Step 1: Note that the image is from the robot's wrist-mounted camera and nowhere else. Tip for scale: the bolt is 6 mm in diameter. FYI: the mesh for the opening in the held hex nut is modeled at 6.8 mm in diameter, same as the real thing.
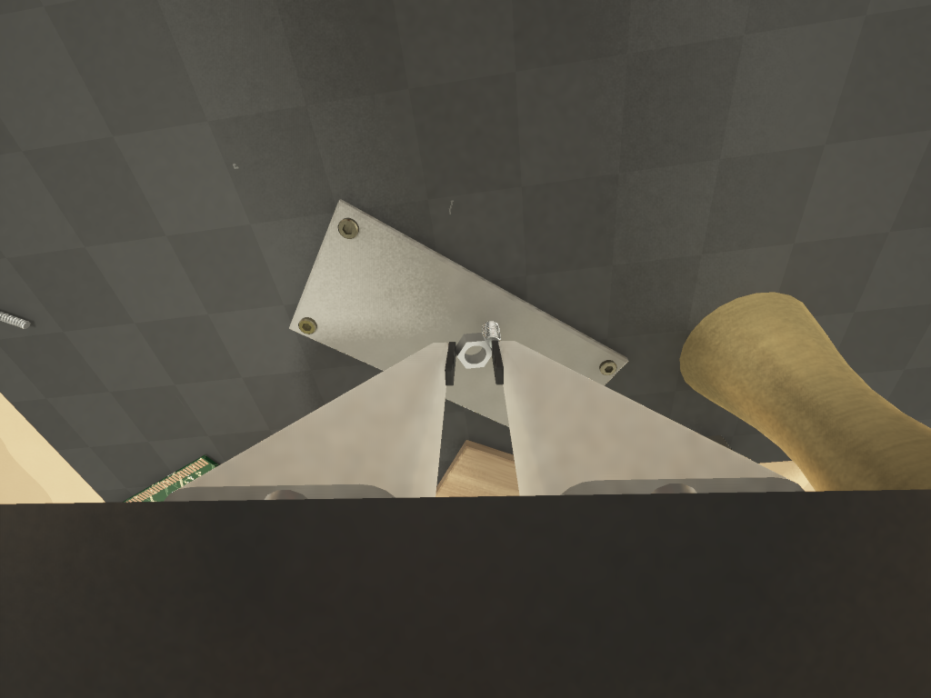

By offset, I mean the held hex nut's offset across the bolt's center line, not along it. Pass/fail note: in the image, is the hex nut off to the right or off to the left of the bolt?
Off to the left
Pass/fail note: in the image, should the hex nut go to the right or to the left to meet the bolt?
To the right
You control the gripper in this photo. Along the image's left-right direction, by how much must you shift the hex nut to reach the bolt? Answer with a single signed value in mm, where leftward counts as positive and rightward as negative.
-6.2 mm
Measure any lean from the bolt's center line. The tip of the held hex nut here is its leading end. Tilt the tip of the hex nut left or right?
Right
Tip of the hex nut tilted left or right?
Left
